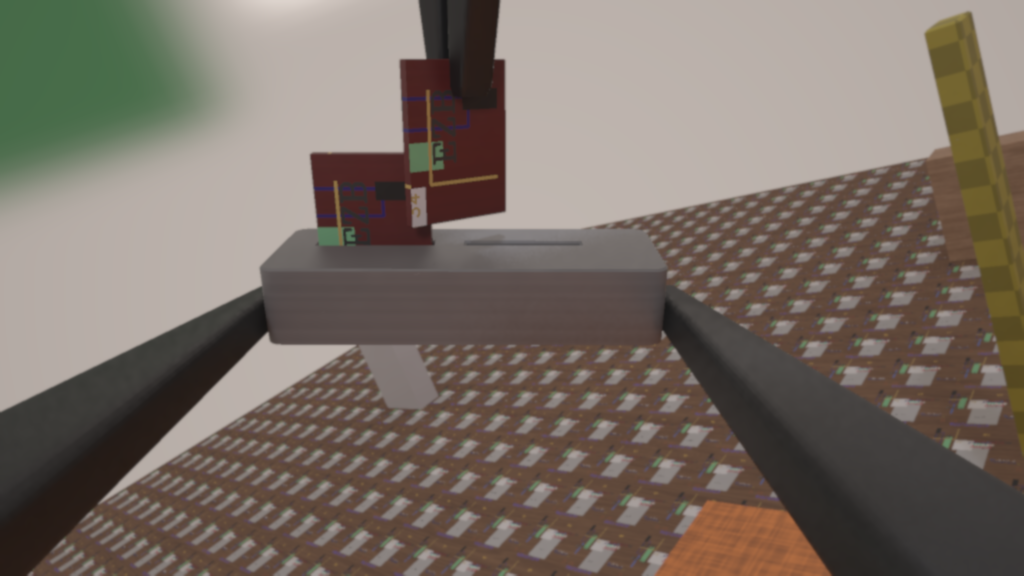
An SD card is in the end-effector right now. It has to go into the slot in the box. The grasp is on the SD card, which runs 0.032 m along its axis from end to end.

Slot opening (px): (523, 243)
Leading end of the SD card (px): (458, 219)
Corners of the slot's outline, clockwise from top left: (466, 241), (579, 241), (580, 244), (465, 244)
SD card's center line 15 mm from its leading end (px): (457, 146)
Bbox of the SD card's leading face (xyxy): [407, 210, 506, 228]
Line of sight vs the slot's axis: 72°
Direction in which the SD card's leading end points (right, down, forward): [0.00, 0.95, 0.31]
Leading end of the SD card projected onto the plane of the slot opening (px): (459, 243)
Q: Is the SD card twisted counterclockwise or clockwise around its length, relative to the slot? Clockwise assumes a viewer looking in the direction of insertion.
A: Counterclockwise
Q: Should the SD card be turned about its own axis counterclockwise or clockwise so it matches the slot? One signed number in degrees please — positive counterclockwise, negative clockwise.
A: -40
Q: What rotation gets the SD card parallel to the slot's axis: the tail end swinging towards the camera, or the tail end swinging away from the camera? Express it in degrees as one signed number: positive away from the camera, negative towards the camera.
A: -3
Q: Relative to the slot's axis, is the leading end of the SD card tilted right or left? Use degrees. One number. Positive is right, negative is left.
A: 0
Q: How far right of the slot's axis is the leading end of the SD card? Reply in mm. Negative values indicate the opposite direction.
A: -14
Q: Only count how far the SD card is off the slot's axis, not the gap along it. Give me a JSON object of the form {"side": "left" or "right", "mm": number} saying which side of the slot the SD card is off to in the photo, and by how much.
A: {"side": "left", "mm": 14}
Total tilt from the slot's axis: 3°
